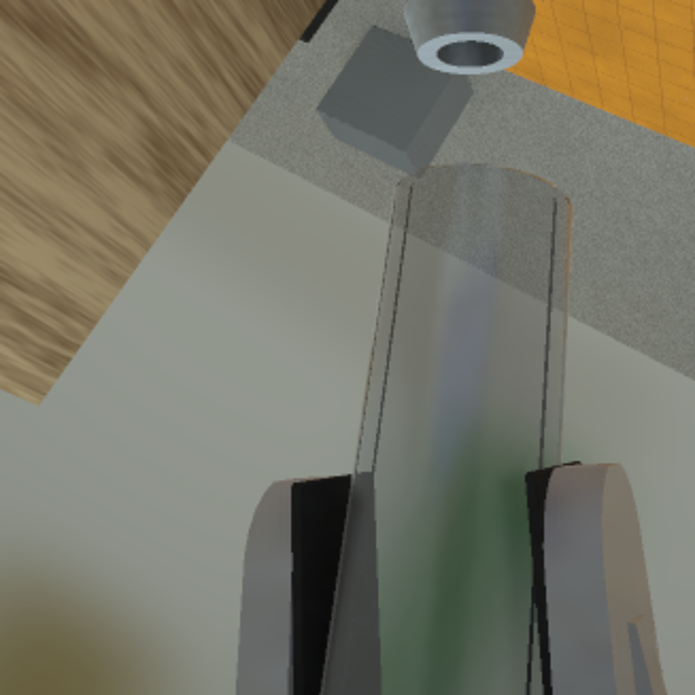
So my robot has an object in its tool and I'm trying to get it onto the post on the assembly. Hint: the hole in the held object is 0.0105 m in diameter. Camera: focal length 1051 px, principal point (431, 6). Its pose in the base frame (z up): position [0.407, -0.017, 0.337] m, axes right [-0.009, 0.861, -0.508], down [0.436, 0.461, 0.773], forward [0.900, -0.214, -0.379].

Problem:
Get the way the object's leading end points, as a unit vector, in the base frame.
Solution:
[0.12, -0.40, -0.91]
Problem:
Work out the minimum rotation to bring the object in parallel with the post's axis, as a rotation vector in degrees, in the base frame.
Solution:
[-6, 6, -4]
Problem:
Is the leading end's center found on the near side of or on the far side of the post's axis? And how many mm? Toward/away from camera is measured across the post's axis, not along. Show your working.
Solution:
Leading end at (482, 199), post at (470, 54)
Gap along the axis ≈ 10.7 mm
Pushed straight on, it lands at (480, 61)
Its miss has a component of 6.6 px to the far side
Scale that way ≈ 5.2 px/mm
Offset = 6.6 / 5.2 = 1.3 mm
Answer: far side, 1.3 mm
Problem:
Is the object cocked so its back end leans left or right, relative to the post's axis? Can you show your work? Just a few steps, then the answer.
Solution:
Leading end at (482, 199)
20 mm back along its center line: (453, 505)
If it were straight, that would be at (487, 510)
The difference has a component of 33.6 px left
At about 16.12 px/mm, that's 33.6 / 16.12 = 2.1 mm
Its back end leans asin(2.1 / 20) = 6° that way, so its leading end points right
Answer: left
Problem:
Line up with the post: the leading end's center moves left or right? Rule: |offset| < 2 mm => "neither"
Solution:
neither
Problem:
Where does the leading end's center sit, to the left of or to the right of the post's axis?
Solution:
right
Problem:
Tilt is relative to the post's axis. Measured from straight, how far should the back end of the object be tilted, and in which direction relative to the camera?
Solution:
7°, away from the camera
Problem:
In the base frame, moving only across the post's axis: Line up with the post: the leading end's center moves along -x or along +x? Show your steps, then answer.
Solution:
Move right ≈ -0.8 mm, along [-0.05, 0.86, -0.50]
Move to the far side ≈ -1.3 mm, along [1.00, 0.05, -0.03]
x: -0.8 × -0.05 + -1.3 × 1.0 = -1.3 mm
Answer: -x
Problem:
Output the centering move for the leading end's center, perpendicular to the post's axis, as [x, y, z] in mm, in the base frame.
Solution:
[-1.2, -0.7, 0.4]
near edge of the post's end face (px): (469, 32)
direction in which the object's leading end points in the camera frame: [0.12, -0.83, 0.54]
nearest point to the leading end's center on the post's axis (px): (471, 195)
